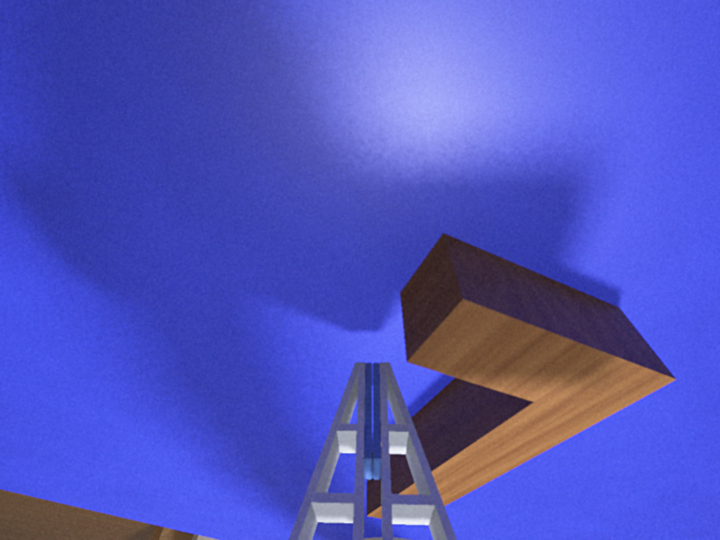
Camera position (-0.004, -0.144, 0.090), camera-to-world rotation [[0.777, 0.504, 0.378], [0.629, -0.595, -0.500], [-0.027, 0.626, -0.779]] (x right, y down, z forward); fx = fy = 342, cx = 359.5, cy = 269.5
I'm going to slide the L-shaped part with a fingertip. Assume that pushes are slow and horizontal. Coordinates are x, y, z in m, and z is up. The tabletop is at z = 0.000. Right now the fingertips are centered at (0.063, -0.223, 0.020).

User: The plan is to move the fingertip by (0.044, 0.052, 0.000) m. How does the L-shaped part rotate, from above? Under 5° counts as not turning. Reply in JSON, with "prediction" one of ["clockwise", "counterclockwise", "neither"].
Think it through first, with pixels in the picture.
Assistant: The push goes from (372, 373) to (581, 355).
In the picture, it goes mostly right.
The center of mass is at (471, 412). Projected to the push's height, it's at (474, 423).
The push's line passes above the center of mass.
Pushing right, above the center of mass, turns it clockwise.
Answer: {"prediction": "clockwise"}

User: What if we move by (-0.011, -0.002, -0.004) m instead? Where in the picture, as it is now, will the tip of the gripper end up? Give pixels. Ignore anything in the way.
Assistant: (344, 353)

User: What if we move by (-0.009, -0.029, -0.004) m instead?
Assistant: (307, 388)
